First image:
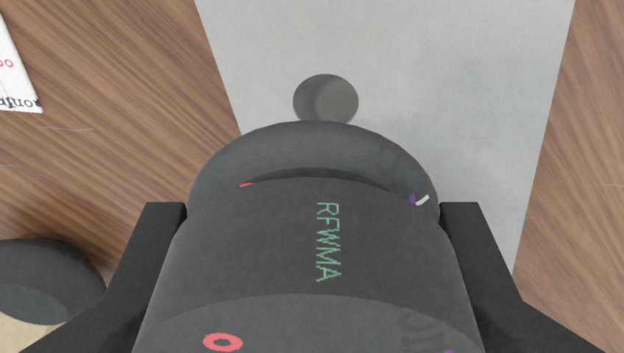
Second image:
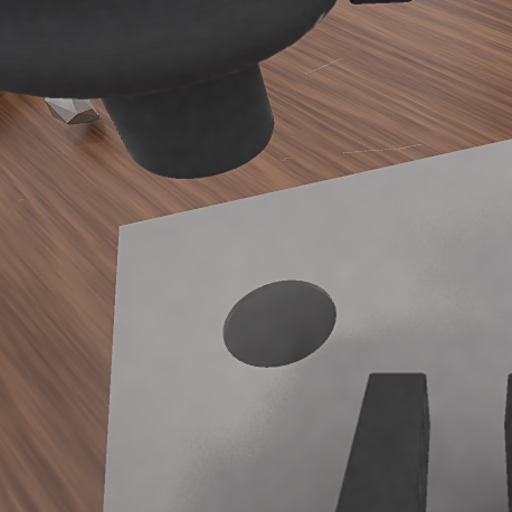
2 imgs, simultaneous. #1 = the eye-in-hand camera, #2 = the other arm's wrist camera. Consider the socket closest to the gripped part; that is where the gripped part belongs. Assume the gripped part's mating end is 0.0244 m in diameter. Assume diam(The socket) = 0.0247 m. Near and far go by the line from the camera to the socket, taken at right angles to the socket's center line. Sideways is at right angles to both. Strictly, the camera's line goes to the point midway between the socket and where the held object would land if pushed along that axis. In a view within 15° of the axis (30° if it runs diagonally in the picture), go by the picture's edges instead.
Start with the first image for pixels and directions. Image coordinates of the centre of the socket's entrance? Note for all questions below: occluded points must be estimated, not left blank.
[325, 104]

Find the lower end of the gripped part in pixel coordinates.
[314, 156]

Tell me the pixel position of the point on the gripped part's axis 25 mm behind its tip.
[312, 221]

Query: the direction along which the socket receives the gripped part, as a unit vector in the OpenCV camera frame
[0.05, -0.66, 0.75]

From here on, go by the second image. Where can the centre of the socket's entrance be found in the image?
[280, 321]

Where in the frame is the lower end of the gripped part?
[204, 137]

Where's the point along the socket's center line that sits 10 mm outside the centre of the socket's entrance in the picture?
[266, 290]

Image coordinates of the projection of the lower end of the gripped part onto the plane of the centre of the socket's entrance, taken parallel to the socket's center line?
[272, 295]

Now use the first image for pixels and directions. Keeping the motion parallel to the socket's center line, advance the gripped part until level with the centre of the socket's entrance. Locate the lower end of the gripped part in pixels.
[320, 84]

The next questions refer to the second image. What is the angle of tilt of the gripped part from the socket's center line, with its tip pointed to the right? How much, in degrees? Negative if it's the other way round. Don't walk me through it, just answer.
-2

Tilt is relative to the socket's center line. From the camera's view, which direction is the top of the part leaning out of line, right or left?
Right

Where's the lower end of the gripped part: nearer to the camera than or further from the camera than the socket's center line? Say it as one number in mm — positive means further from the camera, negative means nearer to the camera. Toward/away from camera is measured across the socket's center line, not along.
8

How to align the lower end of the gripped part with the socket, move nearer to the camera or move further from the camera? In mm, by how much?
nearer, 8 mm
